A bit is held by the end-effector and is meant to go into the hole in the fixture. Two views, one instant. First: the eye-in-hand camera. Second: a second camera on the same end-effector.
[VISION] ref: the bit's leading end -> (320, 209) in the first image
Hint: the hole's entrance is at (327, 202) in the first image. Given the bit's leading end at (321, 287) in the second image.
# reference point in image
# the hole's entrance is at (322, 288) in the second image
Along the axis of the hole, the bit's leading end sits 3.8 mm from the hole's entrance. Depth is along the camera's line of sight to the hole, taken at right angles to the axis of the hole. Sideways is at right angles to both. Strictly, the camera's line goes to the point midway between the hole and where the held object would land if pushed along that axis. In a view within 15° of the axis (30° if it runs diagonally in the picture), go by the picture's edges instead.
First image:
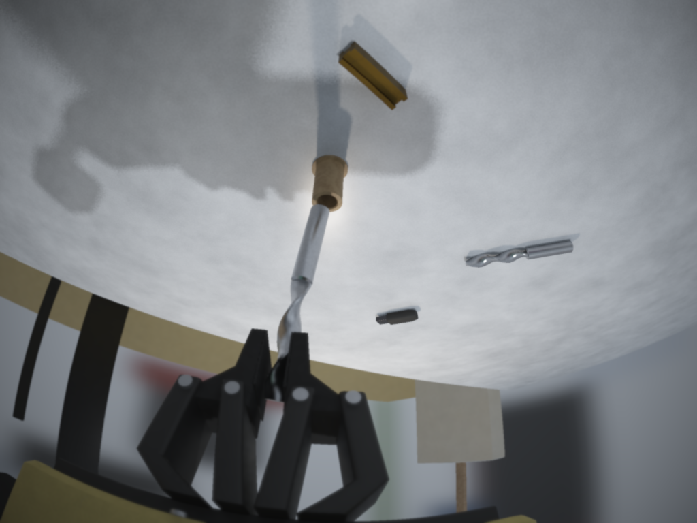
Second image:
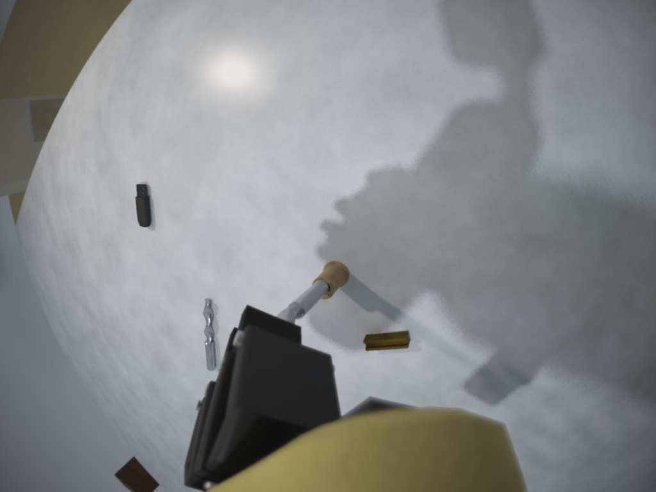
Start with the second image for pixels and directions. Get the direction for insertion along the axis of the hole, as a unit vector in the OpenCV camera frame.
[0.35, -0.29, 0.89]

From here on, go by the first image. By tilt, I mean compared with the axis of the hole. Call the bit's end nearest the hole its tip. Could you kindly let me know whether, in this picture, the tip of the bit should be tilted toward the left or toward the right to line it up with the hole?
The tip should be tilted toward the left.

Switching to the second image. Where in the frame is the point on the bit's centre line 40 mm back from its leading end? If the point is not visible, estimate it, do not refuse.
(294, 312)

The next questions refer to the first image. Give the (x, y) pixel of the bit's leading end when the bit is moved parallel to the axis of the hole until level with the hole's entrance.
(321, 203)

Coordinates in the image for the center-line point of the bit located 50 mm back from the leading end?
(295, 307)

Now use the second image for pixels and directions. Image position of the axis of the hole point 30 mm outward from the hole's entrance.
(301, 311)

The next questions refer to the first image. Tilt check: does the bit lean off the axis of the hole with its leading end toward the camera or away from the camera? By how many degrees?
Toward, 1.4°

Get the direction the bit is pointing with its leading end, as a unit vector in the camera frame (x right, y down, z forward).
[0.15, -0.84, 0.52]

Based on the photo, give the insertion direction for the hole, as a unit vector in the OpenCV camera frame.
[0.02, -0.85, 0.53]

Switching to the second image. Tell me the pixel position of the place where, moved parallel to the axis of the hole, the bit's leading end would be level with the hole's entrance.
(323, 284)

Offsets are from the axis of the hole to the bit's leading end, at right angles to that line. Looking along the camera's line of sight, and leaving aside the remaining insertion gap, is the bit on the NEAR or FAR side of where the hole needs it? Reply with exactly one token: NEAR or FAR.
NEAR
